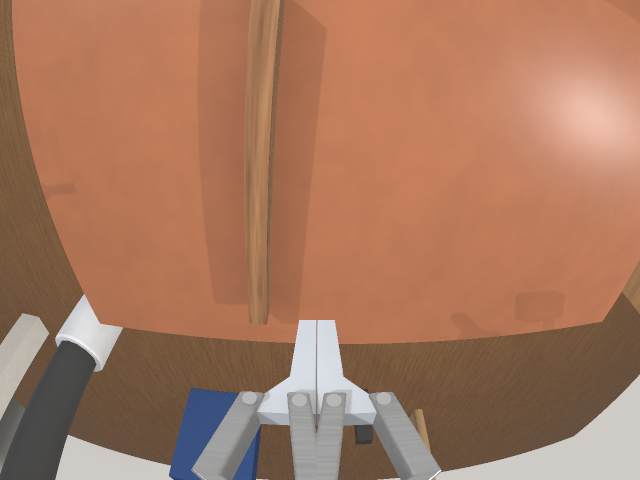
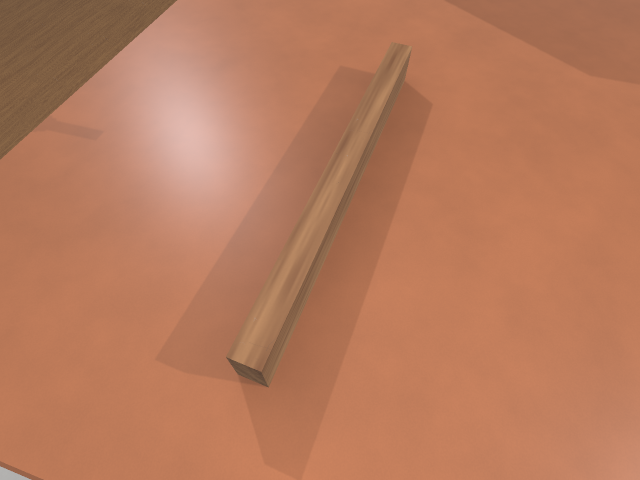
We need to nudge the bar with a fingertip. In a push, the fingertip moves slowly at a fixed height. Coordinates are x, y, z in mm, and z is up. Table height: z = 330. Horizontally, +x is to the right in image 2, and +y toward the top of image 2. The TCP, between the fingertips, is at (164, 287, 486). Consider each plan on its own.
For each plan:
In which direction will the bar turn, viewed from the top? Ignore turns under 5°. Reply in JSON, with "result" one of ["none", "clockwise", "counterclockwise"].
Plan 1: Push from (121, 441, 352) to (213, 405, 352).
{"result": "clockwise"}
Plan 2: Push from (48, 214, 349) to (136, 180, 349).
{"result": "counterclockwise"}
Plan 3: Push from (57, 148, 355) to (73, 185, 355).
{"result": "none"}
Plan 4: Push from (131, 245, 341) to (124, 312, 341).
{"result": "none"}
